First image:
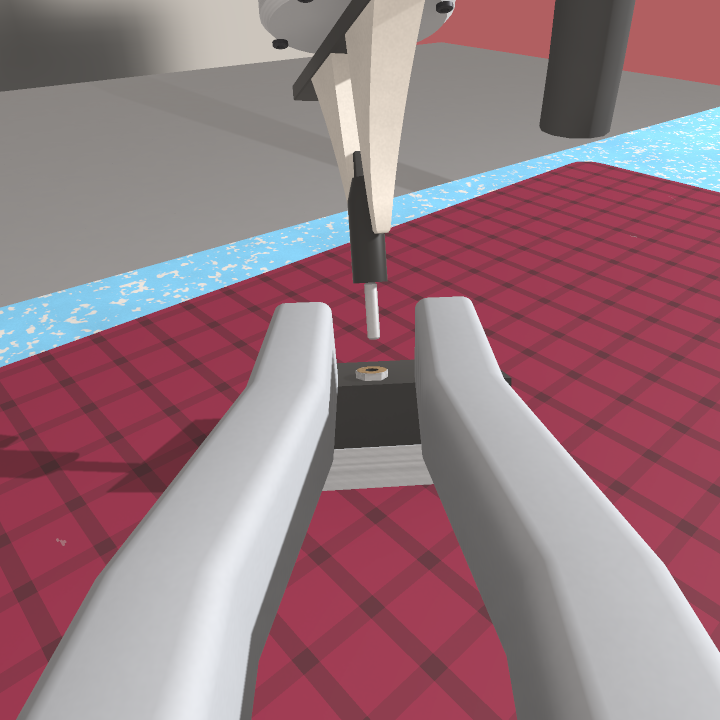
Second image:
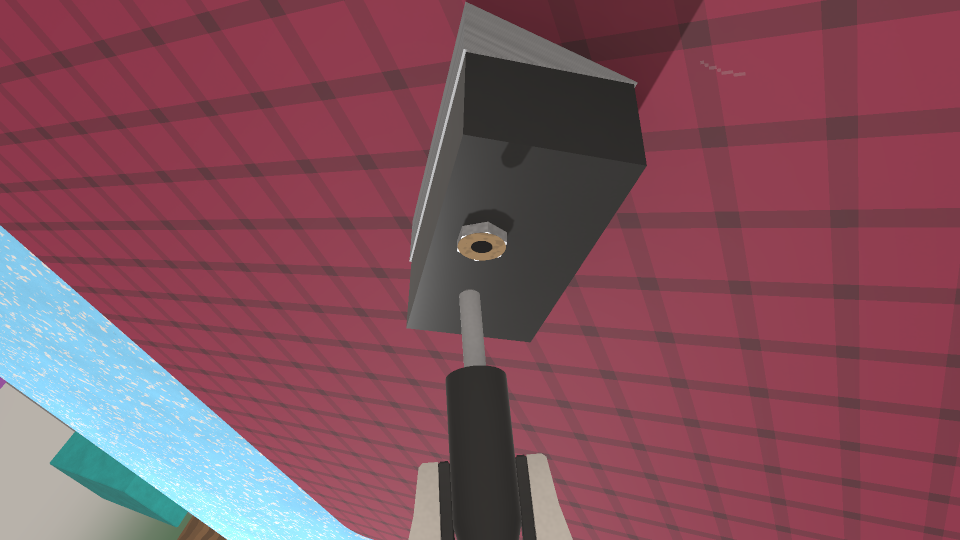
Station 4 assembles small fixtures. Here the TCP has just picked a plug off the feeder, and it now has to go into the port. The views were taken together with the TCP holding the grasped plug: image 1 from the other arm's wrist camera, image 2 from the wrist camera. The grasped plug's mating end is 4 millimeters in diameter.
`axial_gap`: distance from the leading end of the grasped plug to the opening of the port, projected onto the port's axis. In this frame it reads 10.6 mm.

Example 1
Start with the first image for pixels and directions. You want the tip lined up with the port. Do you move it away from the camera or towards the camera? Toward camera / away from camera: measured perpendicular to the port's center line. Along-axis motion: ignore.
away
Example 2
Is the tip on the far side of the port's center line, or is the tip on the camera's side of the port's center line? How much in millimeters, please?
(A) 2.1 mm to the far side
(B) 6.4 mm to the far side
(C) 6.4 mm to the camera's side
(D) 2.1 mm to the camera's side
D
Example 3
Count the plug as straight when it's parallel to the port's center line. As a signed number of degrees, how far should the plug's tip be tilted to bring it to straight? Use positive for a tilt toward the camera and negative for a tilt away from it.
-5°
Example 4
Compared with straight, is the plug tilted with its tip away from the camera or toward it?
It's tilted with its tip toward the camera.
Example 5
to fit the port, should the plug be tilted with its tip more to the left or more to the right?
left
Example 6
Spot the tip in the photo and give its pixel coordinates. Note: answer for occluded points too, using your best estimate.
[374, 339]
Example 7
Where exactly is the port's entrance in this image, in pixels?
[371, 369]
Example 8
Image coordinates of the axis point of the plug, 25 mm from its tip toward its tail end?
[368, 259]
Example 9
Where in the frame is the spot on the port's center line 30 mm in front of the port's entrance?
[369, 277]
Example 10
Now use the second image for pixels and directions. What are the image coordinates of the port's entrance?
[481, 246]
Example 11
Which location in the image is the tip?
[469, 292]
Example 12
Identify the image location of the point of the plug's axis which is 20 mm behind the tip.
[476, 389]
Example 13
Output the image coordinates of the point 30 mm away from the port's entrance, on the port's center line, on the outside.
[480, 386]
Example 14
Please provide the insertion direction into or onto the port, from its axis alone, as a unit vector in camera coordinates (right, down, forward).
[0.01, -0.85, 0.53]
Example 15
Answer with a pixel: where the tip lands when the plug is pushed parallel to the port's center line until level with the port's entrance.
[470, 247]
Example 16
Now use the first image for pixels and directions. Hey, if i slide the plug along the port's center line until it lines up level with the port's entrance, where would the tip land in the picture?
[374, 371]
